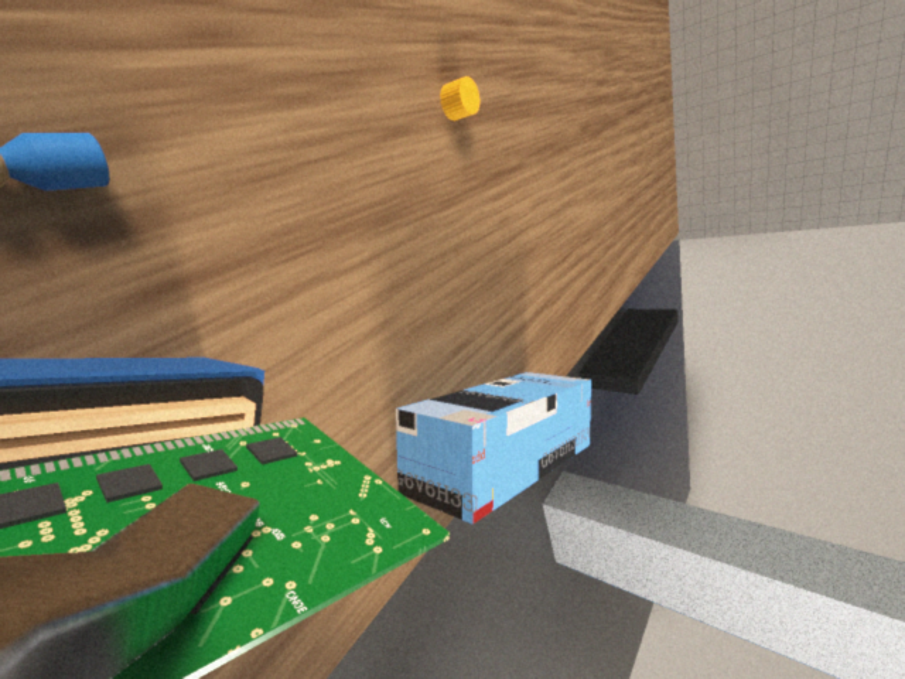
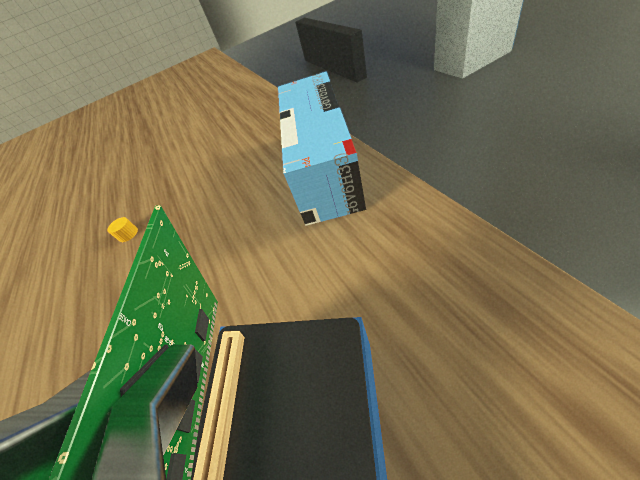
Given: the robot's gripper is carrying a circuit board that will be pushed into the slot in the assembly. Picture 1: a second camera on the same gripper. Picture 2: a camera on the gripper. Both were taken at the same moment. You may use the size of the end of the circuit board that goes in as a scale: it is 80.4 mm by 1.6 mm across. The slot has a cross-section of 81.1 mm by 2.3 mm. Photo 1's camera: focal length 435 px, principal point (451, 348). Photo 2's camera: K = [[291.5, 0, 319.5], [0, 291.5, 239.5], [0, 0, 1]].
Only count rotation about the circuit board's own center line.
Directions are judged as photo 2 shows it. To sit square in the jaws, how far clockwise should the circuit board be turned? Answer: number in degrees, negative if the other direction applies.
+5

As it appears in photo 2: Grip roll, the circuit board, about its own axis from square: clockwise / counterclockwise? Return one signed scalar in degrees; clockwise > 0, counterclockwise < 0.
-5

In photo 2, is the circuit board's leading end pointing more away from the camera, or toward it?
away

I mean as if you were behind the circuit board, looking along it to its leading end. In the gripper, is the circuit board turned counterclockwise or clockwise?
counterclockwise

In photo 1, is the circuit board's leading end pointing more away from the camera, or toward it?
away

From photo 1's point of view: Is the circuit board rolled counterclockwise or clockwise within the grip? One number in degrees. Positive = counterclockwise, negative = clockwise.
+5
